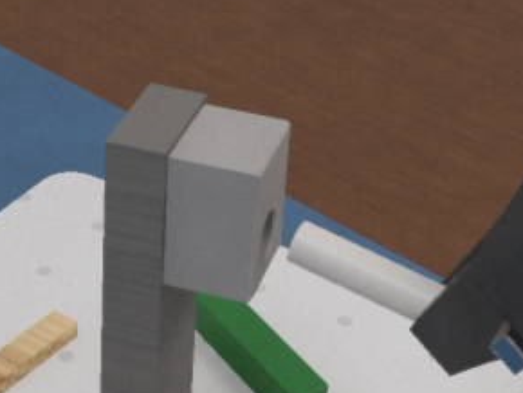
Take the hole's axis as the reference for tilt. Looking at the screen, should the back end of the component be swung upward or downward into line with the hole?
upward

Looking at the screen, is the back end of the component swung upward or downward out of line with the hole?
downward
